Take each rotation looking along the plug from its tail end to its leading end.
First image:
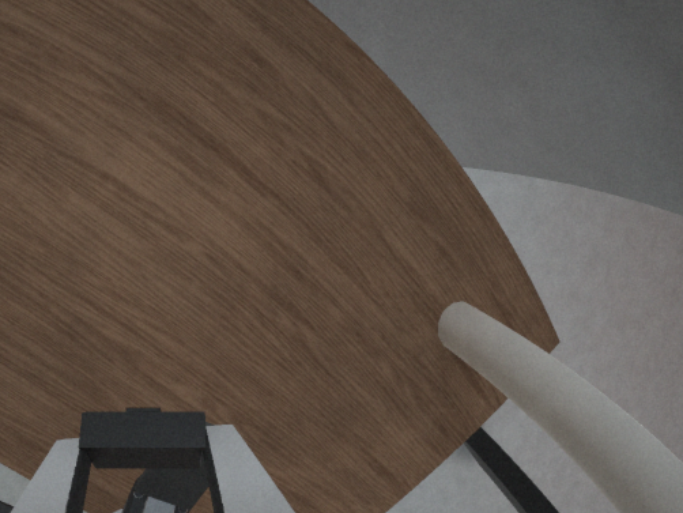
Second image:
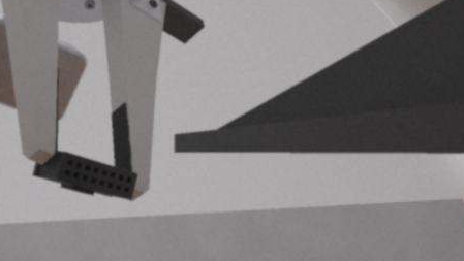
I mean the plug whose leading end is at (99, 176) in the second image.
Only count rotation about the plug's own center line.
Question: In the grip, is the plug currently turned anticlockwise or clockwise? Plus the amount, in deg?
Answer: 6° clockwise
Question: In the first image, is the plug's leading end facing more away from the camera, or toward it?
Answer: Away
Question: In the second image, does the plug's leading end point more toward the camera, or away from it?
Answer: Toward
